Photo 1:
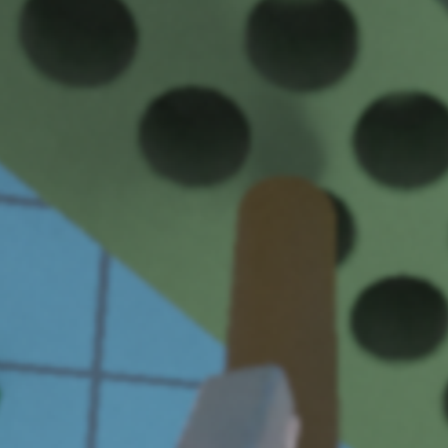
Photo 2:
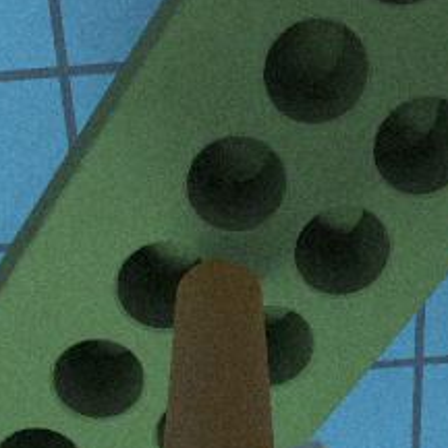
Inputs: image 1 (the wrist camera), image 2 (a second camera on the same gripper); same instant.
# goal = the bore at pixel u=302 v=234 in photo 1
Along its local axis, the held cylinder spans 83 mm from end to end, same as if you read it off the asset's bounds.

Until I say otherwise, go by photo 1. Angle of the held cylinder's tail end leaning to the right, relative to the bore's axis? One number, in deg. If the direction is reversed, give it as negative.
+1
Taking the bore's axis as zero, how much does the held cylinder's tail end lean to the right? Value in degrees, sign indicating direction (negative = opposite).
+1
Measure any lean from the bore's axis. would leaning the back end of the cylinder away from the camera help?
no
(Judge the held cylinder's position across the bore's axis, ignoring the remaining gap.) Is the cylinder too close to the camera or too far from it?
Too close
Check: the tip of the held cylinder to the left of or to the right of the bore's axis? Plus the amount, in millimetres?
2.7 mm left
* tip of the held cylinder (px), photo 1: (285, 217)
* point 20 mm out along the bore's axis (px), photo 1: (299, 296)
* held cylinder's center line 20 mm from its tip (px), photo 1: (283, 291)
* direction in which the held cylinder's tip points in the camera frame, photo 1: [-0.12, -0.51, 0.85]
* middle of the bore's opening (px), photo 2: (164, 288)
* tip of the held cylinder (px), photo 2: (219, 298)
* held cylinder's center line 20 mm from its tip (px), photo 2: (219, 357)
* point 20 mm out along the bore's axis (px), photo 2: (165, 338)
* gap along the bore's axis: 13.6 mm
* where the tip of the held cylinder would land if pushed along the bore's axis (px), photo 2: (215, 266)
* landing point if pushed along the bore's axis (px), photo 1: (288, 178)
